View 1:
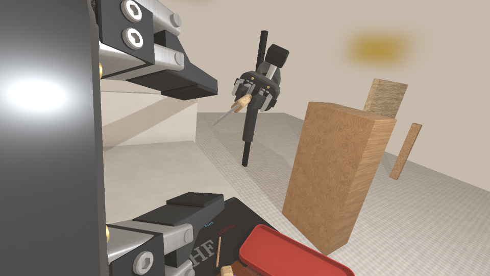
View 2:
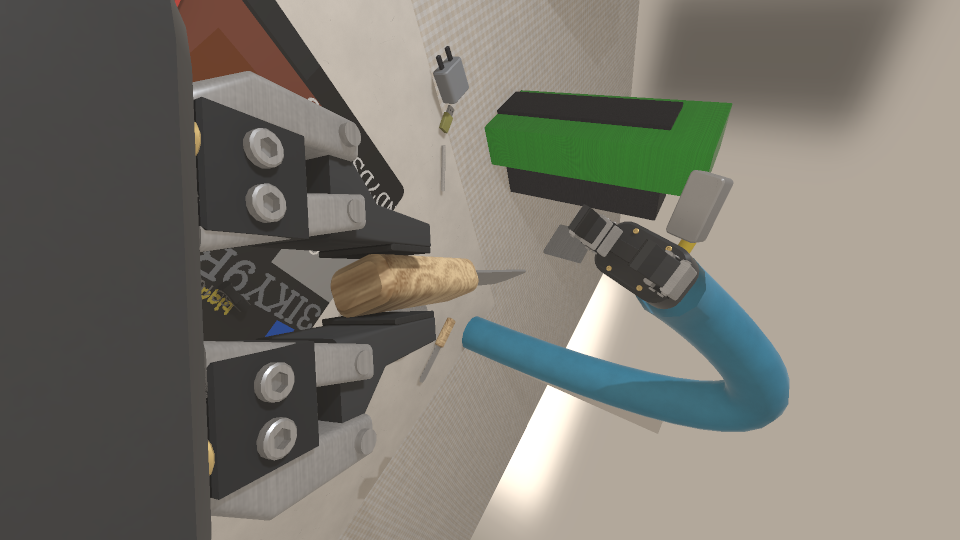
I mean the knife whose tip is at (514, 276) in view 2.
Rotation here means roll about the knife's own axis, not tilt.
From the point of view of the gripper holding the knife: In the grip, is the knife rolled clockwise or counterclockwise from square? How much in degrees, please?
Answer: counterclockwise, 18 deg
